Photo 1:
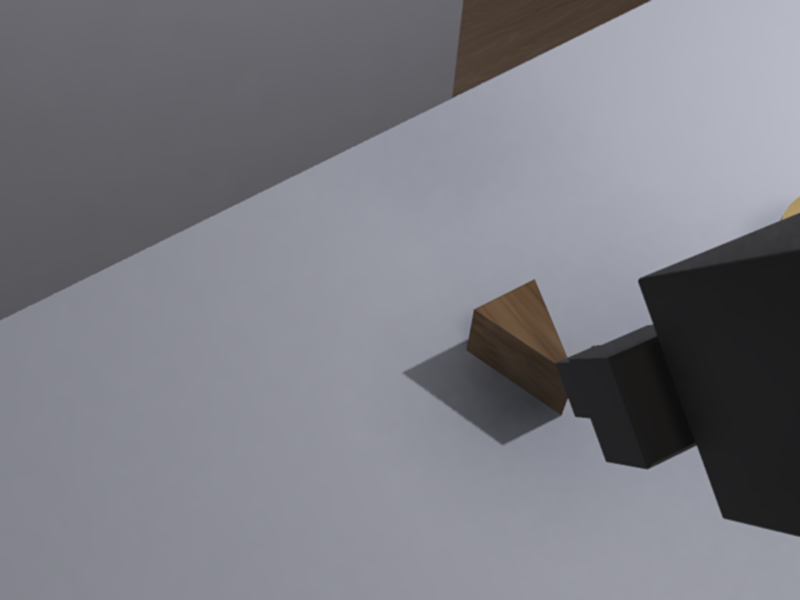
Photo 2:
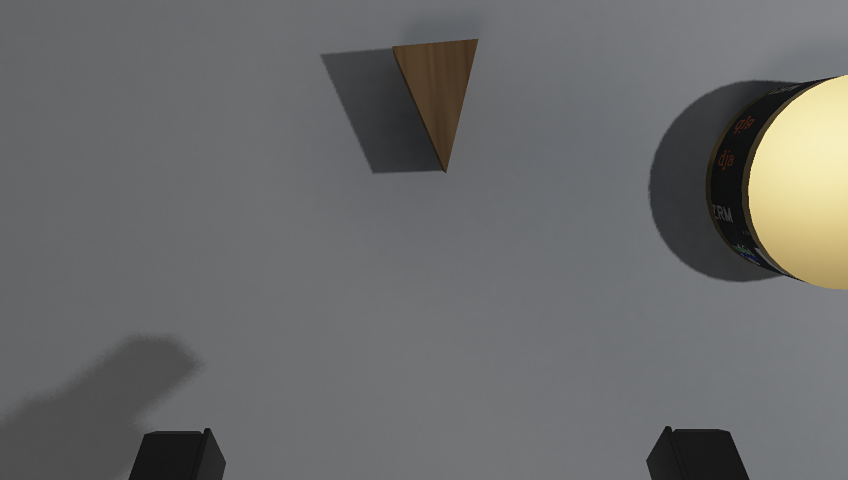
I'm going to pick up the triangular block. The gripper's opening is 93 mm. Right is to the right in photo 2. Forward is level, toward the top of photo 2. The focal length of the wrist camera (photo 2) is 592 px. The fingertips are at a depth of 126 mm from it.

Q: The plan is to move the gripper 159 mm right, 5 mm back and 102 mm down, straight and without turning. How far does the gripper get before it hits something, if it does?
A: All the way

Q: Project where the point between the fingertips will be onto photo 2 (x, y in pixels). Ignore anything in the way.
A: (836, 324)

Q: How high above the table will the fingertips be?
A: 46 mm
